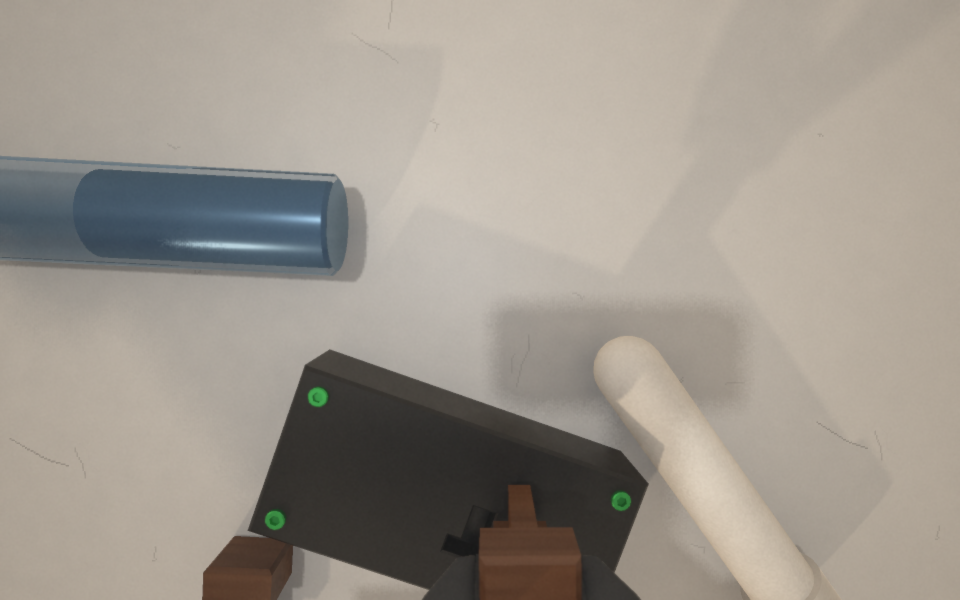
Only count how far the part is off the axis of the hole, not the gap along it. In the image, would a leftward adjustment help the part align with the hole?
Yes
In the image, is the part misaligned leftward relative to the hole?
No
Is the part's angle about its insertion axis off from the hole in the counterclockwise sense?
Yes.
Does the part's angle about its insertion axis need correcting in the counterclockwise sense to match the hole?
No.
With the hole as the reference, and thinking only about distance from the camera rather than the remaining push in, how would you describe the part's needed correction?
Further from the camera
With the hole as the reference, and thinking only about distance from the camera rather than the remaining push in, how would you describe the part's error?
Closer to the camera than the target
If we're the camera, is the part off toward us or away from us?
toward us
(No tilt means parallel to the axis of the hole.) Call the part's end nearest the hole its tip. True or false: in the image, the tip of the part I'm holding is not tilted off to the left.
True
